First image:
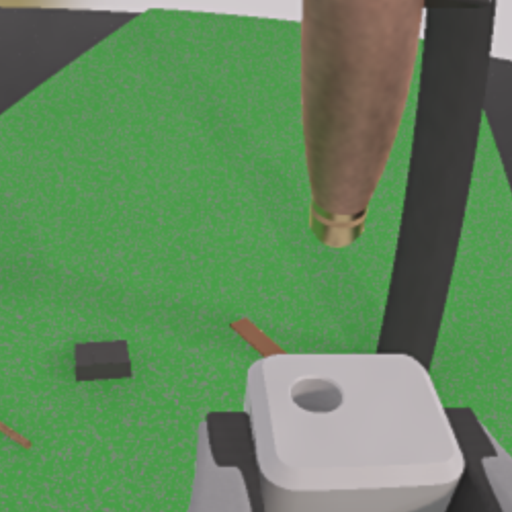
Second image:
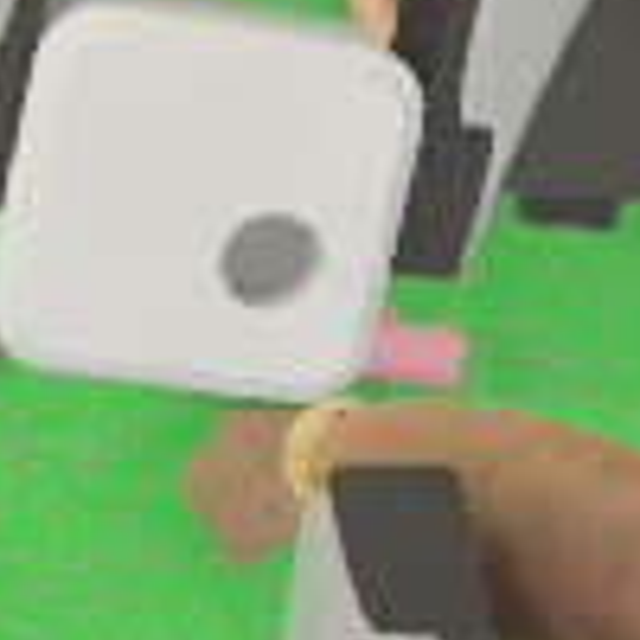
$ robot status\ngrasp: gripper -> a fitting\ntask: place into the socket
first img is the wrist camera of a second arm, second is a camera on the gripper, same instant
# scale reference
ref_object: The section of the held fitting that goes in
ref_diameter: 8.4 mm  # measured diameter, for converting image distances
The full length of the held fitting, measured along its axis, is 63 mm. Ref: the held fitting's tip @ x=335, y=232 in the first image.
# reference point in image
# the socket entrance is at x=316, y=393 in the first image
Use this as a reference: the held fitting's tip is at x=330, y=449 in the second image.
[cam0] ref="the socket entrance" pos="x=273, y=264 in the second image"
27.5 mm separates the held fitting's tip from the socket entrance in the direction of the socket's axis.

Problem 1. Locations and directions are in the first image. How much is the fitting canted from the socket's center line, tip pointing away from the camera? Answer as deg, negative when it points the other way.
15

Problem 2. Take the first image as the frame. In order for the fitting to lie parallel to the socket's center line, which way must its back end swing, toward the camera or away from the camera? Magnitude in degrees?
15 deg away

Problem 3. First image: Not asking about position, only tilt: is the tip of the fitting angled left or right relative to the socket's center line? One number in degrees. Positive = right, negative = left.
0

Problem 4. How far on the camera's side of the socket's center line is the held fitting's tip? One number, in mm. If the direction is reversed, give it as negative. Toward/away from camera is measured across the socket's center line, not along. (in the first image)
-5.3

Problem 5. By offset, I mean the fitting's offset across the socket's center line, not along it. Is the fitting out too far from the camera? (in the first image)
Yes
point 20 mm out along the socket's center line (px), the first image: x=335, y=293
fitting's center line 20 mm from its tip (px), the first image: x=350, y=122
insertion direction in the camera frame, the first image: [0.00, 0.85, 0.52]
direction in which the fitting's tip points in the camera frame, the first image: [0.08, 0.70, 0.71]
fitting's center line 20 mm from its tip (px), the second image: x=433, y=497
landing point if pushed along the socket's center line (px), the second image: x=259, y=325
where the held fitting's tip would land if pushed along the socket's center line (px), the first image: x=311, y=372
